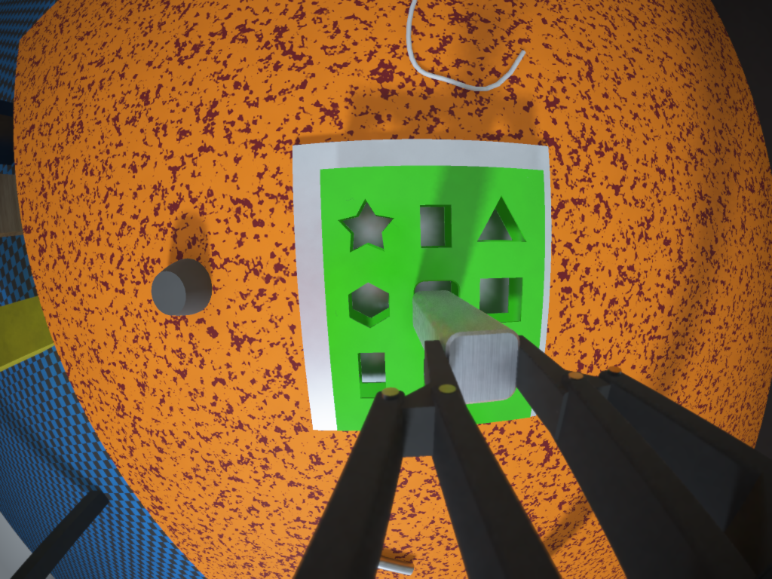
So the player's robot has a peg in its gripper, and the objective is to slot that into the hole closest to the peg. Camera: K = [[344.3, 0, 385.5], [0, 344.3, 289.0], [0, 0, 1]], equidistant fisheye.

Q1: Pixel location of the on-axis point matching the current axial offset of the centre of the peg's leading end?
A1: (437, 303)
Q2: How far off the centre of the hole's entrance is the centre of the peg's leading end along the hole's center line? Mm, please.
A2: Can't tell exactly at this size: about 0 to 19 mm. A closer look would settle it.
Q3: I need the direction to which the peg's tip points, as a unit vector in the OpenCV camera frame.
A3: [-0.02, -0.12, 0.99]
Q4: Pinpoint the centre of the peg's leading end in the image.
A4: (432, 310)
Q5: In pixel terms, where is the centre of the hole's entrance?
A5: (437, 303)
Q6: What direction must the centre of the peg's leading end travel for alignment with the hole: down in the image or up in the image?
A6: Up
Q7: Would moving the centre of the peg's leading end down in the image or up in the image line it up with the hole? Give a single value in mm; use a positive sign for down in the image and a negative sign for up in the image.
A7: -4.8
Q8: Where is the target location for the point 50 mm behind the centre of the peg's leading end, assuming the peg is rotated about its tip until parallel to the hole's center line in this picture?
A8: (445, 331)
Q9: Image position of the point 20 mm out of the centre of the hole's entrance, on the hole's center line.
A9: (442, 309)
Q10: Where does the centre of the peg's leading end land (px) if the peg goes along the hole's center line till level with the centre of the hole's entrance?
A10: (432, 310)
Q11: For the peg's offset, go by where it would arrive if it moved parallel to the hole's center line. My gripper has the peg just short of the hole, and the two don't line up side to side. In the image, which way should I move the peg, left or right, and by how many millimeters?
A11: Right, 3.3 mm
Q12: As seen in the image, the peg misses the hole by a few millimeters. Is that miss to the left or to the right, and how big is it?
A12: To the left, 3.3 mm
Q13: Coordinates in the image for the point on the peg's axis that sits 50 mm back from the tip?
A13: (446, 326)
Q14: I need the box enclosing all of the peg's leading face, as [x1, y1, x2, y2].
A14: [413, 291, 450, 329]
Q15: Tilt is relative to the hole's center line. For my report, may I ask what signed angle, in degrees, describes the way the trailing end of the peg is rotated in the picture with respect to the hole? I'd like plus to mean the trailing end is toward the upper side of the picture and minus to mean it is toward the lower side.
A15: +3°
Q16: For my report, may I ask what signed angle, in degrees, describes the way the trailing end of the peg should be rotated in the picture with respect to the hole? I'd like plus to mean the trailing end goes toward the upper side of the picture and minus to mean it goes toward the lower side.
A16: -3°
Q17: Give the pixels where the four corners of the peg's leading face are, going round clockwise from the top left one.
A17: (413, 292), (450, 291), (450, 327), (414, 329)
